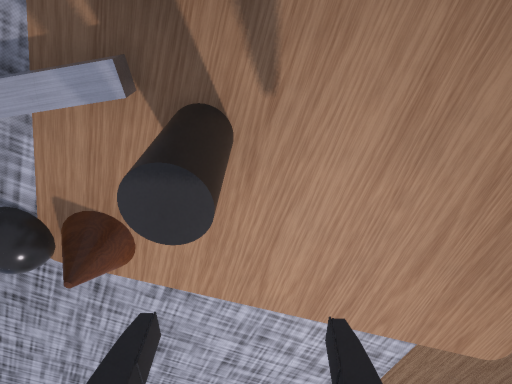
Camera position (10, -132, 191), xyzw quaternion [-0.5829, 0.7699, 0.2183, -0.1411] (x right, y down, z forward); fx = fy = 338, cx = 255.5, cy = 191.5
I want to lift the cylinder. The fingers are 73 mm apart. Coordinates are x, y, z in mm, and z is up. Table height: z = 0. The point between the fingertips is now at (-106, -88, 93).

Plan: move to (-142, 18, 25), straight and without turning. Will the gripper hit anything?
No.

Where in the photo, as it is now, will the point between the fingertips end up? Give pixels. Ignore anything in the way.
(122, 301)

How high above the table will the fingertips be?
25 mm

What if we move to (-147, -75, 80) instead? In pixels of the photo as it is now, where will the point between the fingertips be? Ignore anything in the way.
(242, 358)

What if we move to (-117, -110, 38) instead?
(290, 252)

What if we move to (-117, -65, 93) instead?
(201, 350)
